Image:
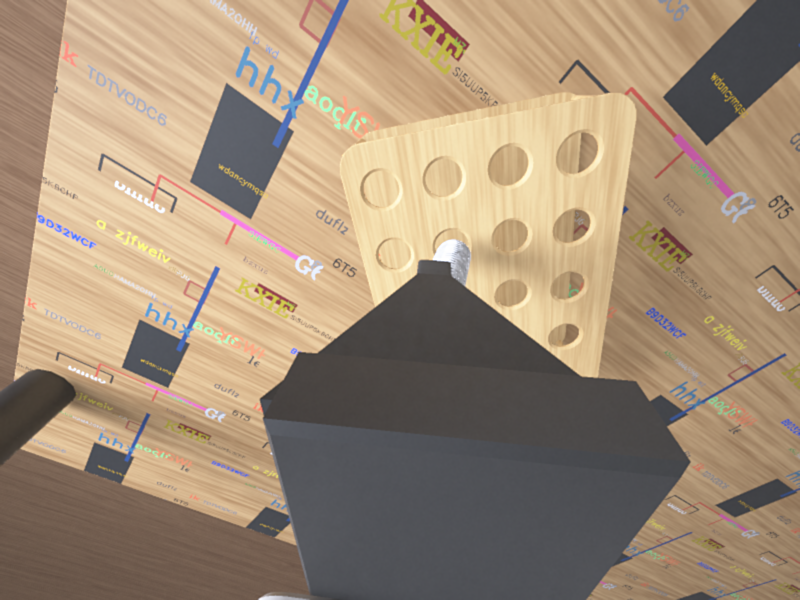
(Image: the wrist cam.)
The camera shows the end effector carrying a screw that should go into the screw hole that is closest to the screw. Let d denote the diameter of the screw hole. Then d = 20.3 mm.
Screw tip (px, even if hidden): (453, 255)
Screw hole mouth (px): (452, 246)
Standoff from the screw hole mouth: 13.3 mm
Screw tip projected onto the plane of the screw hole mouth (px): (451, 246)
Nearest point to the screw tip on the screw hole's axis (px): (454, 255)
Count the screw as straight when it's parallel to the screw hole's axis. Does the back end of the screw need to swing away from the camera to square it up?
Yes
